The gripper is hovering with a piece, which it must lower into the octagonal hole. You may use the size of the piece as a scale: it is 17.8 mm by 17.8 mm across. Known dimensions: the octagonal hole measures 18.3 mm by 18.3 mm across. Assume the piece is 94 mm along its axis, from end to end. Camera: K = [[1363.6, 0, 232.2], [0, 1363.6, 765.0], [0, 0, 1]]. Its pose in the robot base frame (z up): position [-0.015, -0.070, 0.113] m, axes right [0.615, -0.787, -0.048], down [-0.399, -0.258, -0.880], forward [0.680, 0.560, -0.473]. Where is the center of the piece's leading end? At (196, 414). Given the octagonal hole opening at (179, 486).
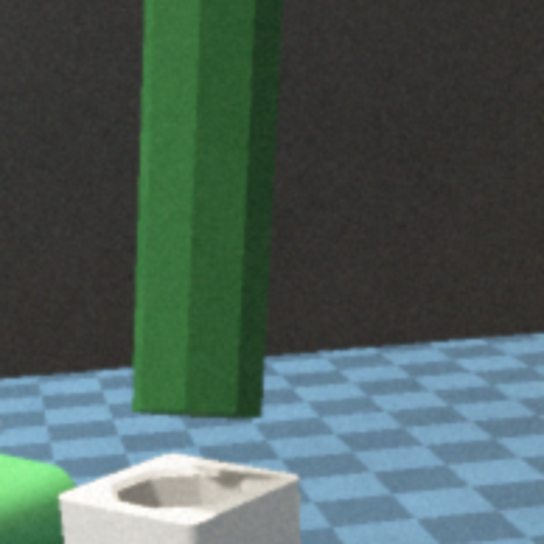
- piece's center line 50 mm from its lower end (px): (211, 42)
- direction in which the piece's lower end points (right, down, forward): [-0.05, 0.98, 0.20]
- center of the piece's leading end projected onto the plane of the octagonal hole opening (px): (200, 479)

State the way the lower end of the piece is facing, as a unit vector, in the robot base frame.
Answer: [-0.28, -0.10, -0.95]

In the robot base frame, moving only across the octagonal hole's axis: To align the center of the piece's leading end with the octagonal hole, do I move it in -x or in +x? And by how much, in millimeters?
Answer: -x, 4 mm

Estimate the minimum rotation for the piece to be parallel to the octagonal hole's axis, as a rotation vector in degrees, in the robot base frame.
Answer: [6, -16, 0]

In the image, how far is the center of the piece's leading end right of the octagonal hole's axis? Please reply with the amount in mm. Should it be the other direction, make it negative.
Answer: 3

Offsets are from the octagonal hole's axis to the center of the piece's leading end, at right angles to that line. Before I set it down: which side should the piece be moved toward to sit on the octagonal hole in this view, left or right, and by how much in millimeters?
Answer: Left, 3 millimeters

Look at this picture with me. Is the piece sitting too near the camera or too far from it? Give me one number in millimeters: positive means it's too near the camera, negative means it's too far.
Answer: -3 mm

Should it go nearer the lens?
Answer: Yes

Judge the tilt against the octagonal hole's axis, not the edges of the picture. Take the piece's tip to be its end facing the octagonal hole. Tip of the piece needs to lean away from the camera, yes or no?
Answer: Yes

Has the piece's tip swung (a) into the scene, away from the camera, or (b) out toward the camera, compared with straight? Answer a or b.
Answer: b

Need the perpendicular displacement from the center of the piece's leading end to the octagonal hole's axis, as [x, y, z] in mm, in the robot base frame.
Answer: [-4.3, 0.4, 0.0]

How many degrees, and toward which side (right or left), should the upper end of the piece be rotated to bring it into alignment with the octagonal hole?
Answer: 6.1° to the left
